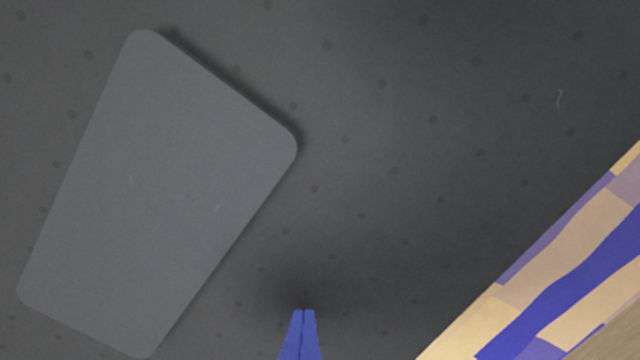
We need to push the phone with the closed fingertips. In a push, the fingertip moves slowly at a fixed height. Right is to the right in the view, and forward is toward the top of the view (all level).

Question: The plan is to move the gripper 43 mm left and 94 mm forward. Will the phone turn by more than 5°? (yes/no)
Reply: yes

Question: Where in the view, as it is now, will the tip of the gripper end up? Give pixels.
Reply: [185, 119]

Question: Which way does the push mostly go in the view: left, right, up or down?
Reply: up

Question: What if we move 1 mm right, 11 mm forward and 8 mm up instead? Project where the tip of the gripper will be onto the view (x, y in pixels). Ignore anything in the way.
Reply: [304, 313]
